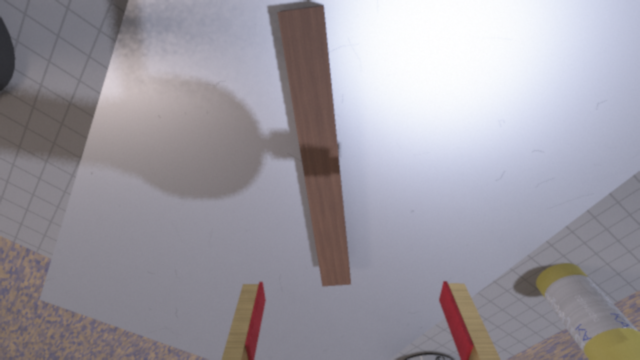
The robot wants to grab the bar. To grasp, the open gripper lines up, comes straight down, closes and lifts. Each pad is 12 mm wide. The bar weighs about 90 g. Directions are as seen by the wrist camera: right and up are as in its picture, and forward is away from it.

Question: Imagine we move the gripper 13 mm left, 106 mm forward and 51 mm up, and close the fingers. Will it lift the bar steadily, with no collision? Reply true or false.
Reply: true

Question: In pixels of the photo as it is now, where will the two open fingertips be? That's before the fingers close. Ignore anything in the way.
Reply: [271, 176] and [371, 175]
